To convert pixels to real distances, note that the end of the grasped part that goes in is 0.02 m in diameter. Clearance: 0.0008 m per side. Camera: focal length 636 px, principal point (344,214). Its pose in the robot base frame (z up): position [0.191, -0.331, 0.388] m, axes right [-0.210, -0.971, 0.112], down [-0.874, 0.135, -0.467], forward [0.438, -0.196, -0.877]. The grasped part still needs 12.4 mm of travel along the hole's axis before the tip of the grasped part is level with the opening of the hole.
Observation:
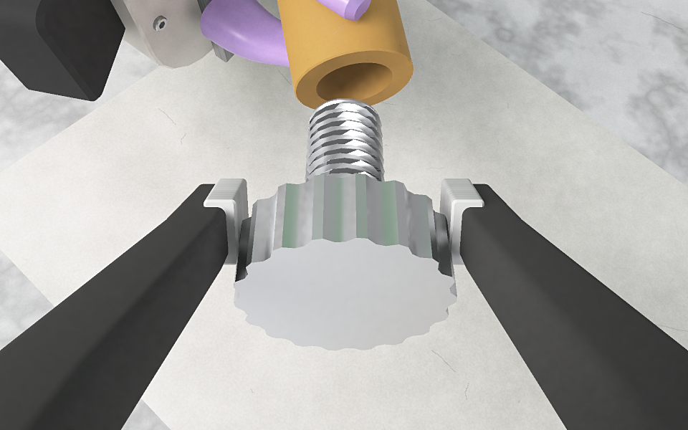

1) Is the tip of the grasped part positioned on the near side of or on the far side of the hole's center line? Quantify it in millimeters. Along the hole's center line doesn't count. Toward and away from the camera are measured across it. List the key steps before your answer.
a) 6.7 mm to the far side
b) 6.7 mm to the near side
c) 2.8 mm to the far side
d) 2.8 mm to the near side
Tip at (344,123), hole at (354,83)
Gap along the axis ≈ 12.4 mm
Pushed straight in, it lands at (336,82)
Its miss has a component of 4.9 px to the near side
Scale that way ≈ 1.74 px/mm
Offset = 4.9 / 1.74 = 2.8 mm
So: d

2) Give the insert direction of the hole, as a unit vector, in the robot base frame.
[0.99, 0.00, 0.17]

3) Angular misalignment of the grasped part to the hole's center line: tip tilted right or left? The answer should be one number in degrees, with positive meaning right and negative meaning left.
8

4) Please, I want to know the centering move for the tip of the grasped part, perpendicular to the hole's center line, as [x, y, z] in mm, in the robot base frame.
[0.3, -5.4, -1.5]

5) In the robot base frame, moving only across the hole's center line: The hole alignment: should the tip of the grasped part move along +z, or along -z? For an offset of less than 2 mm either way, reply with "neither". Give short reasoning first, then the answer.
Move right ≈ 4.8 mm, along [-0.04, -0.97, 0.25]
Move to the far side ≈ 2.8 mm, along [0.16, -0.25, -0.95]
z: 4.8 × 0.25 + 2.8 × -0.95 = -1.5 mm
So: neither

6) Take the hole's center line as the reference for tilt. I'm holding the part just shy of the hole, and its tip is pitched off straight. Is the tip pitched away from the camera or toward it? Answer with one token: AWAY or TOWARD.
AWAY

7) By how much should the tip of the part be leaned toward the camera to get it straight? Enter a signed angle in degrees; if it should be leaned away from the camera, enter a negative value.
22°
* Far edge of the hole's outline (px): (357,100)
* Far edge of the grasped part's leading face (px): (348,147)
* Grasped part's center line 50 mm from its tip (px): (344,284)
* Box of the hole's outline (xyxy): [316, 62, 392, 102]
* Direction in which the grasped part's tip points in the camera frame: [0.00, -0.79, 0.61]
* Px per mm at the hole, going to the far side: 1.7
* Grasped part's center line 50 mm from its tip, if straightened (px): (383,307)
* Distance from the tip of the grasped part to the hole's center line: 5.6 mm
